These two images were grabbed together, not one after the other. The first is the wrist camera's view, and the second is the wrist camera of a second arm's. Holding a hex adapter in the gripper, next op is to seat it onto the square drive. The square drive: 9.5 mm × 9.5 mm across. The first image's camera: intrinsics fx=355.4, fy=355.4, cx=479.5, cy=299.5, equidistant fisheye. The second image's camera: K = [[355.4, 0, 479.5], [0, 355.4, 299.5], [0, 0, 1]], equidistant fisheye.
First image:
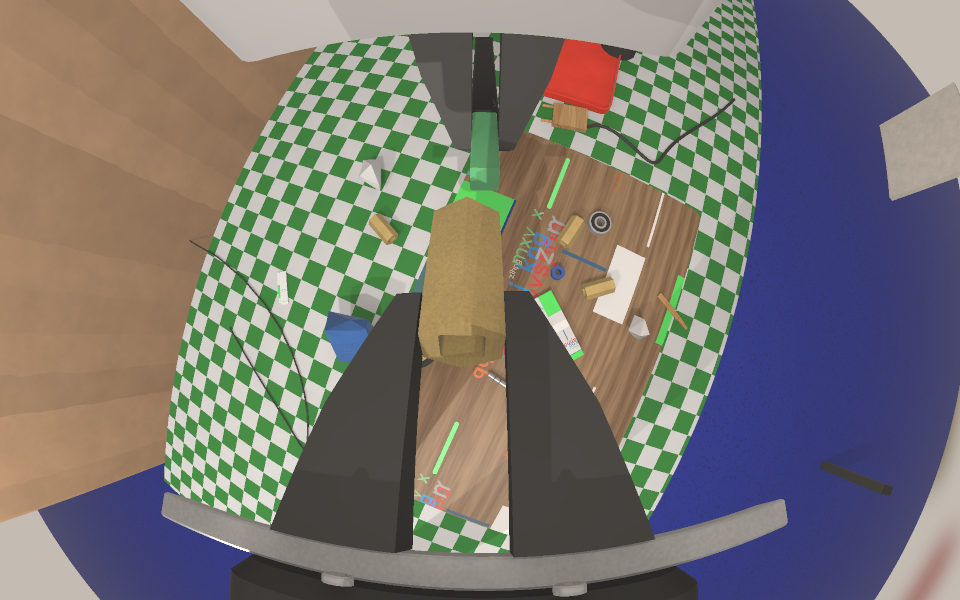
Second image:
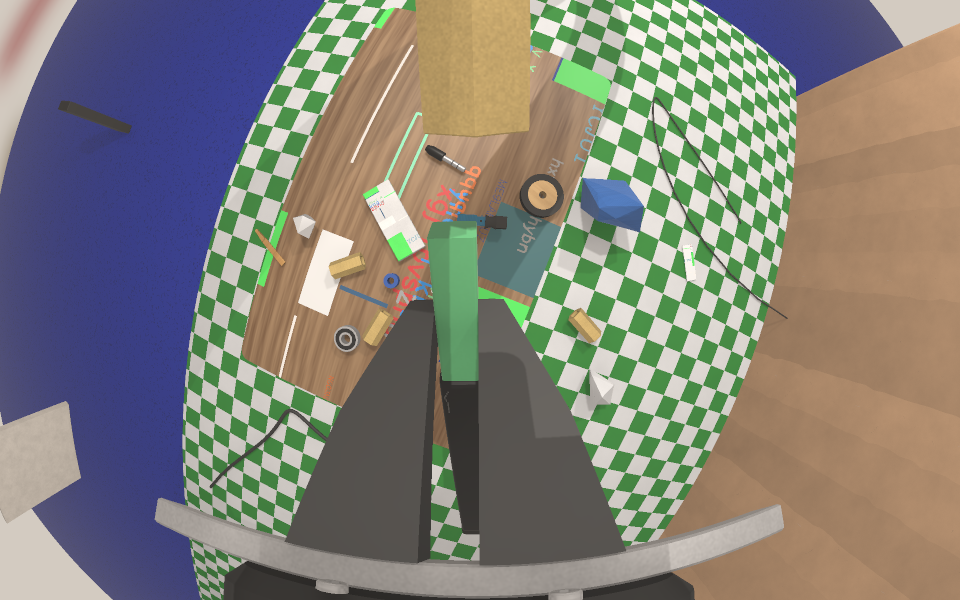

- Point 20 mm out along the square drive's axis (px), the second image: (448, 129)
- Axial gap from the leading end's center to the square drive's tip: 20 mm
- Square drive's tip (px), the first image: (484, 179)
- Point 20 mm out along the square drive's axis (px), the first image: (485, 223)
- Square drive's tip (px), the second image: (452, 229)
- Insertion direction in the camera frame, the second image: [0.02, 0.84, 0.54]
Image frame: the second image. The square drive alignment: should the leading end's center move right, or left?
Left
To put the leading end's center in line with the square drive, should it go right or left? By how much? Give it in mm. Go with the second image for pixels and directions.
5 mm left
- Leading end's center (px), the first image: (466, 224)
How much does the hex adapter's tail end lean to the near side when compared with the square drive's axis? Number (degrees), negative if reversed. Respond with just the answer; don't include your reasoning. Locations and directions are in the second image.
5
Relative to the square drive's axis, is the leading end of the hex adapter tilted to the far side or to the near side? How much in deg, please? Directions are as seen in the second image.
5 degrees to the far side
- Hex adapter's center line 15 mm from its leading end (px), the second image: (474, 48)
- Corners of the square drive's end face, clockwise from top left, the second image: (432, 221), (476, 220), (476, 237), (426, 239)
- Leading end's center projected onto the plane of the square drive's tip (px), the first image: (468, 180)
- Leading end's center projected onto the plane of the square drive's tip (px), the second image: (478, 227)
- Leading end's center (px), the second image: (476, 127)
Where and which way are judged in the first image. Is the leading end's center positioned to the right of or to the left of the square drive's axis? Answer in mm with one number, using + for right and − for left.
-5
